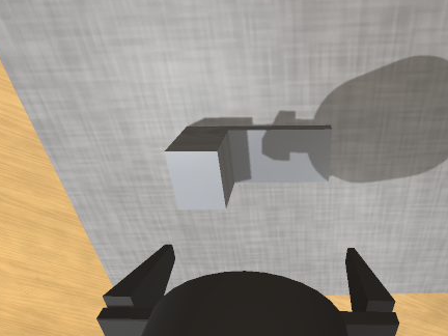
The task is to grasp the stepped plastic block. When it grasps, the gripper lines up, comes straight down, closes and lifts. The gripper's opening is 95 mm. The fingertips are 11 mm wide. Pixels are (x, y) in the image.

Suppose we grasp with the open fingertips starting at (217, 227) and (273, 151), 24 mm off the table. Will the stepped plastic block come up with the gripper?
No
